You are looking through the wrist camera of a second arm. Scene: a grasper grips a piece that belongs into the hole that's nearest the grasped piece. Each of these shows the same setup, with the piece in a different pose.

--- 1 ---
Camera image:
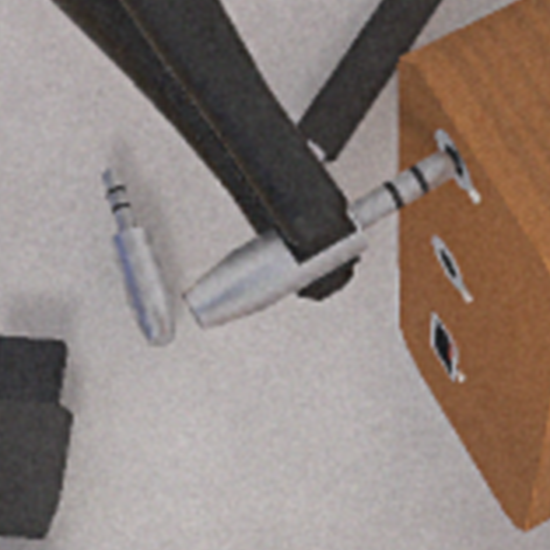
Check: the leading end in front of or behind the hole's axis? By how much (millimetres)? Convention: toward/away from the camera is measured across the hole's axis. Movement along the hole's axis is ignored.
0 mm
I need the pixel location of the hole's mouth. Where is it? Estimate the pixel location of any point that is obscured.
(453,160)

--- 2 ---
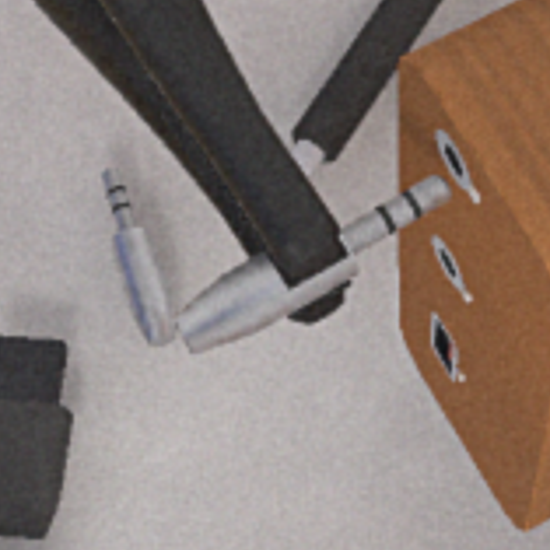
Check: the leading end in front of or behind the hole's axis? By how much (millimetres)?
in front, 1 mm
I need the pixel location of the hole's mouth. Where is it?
(453,160)

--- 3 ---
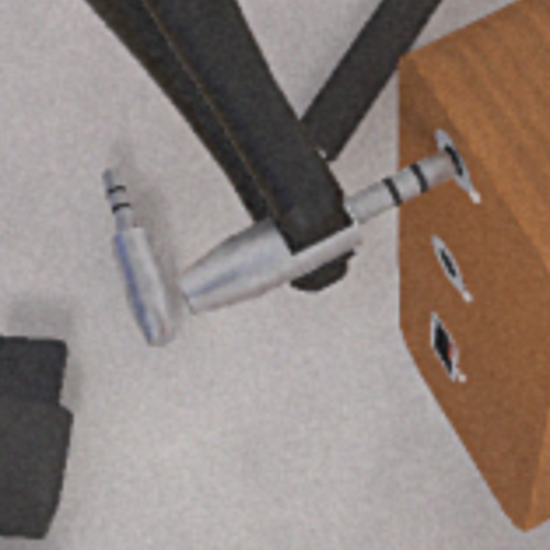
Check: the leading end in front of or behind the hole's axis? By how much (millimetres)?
0 mm
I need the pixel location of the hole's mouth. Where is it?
(453,160)

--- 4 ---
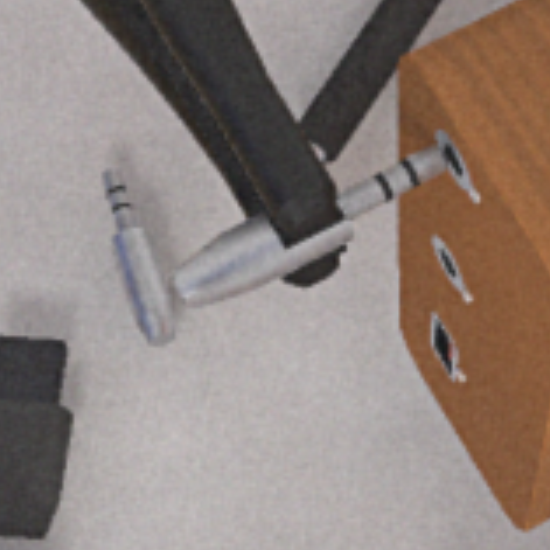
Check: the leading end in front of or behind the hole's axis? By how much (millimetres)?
behind, 3 mm
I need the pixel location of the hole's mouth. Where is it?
(453,160)

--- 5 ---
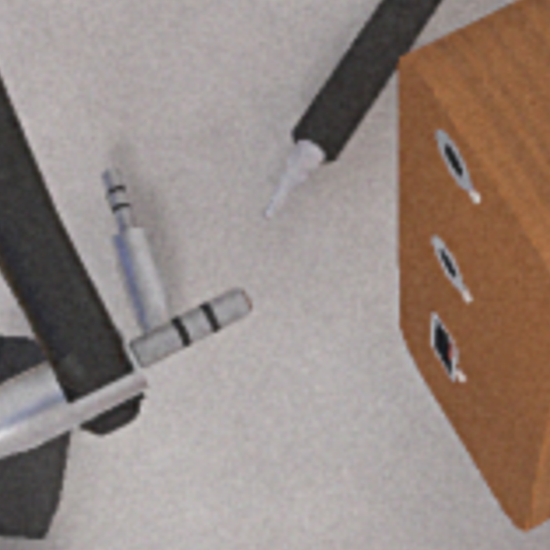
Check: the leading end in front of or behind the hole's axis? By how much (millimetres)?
in front, 4 mm
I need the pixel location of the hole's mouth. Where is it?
(453,160)

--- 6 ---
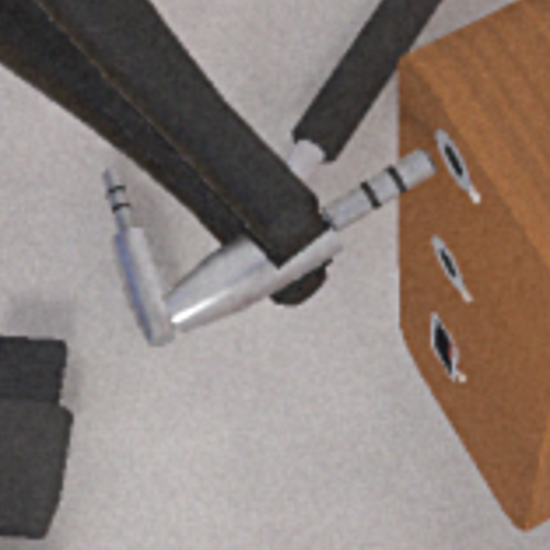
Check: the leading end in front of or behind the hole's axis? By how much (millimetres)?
0 mm
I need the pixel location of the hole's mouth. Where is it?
(453,160)

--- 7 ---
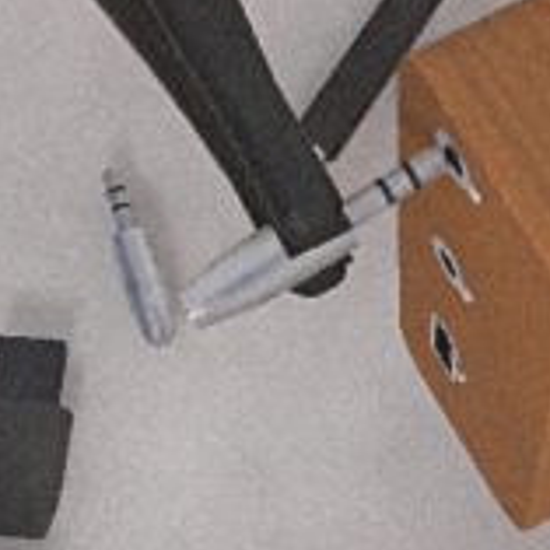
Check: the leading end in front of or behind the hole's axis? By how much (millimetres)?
behind, 1 mm
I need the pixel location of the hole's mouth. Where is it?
(453,160)
